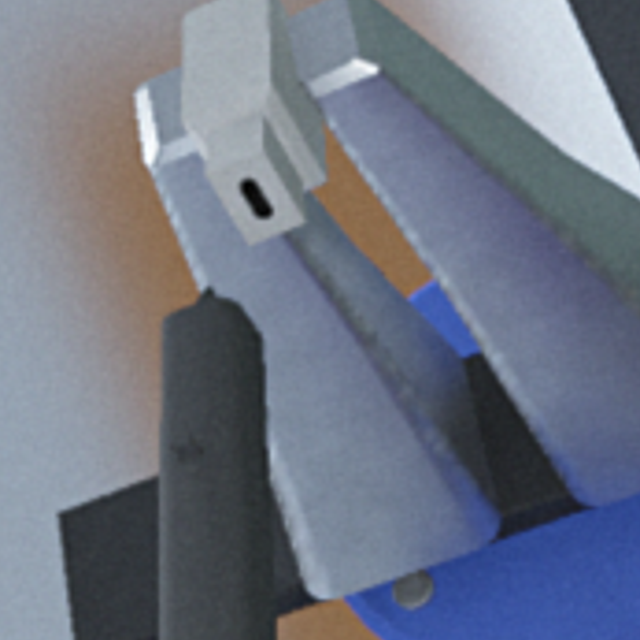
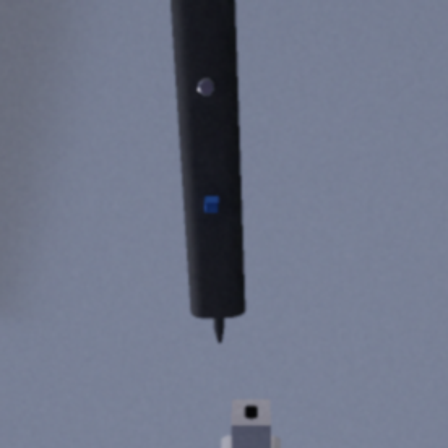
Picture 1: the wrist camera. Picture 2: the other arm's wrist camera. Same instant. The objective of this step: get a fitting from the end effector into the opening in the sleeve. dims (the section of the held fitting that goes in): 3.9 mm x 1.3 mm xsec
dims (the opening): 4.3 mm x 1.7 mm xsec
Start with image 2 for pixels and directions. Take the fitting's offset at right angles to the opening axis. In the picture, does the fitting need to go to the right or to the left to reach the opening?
It needs to go to the right.
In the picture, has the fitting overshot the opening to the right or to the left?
It has overshot to the left.
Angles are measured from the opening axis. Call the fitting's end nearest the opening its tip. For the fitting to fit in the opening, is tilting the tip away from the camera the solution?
No
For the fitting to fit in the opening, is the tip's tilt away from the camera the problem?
Yes
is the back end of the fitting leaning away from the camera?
no
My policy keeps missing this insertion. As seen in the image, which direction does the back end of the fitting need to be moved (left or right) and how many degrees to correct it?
Right, 1.6 degrees
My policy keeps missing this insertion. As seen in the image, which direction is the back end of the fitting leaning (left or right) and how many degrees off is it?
Left, 1.6 degrees
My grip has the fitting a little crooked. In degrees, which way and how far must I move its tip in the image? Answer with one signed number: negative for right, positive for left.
1.6°
